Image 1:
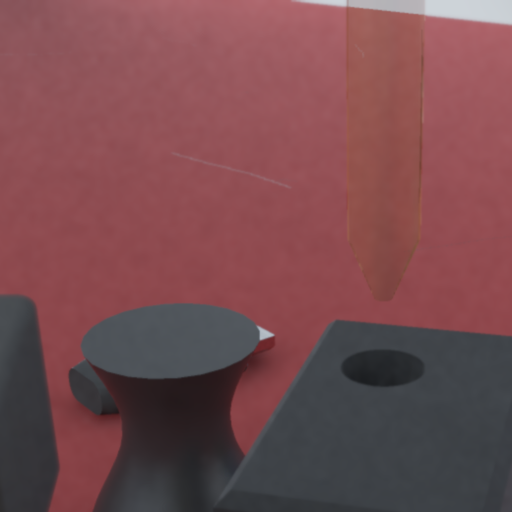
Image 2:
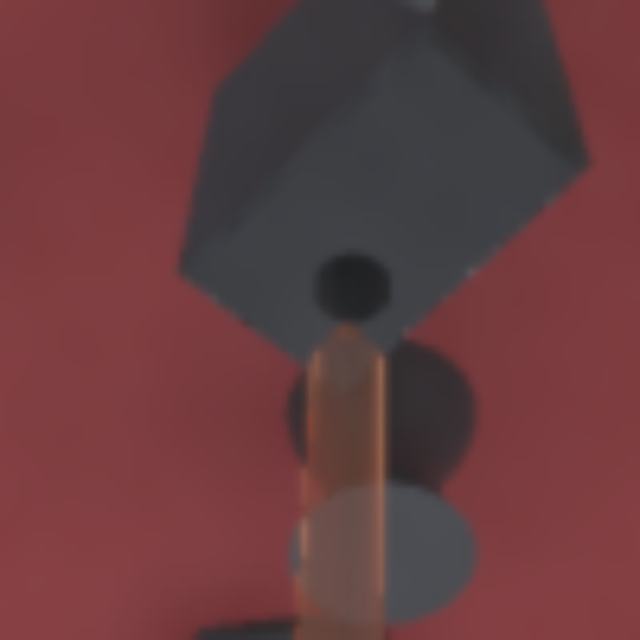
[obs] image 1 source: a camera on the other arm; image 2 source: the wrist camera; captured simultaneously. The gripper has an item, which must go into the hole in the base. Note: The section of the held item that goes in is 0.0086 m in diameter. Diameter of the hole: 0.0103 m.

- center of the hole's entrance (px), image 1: (383, 367)
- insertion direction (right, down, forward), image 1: [0.02, 0.93, 0.38]
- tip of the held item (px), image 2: (348, 331)
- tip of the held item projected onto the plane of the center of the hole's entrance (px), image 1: (383, 364)
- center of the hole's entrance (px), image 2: (352, 288)
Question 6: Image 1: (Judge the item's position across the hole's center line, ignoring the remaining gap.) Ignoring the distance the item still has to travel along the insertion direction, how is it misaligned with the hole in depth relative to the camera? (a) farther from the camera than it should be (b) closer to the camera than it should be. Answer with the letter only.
a
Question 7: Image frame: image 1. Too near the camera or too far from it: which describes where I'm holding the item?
Too far from it.
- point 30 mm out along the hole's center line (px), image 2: (350, 429)
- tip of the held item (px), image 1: (383, 298)
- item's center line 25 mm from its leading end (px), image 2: (345, 455)
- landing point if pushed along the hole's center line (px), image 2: (349, 293)
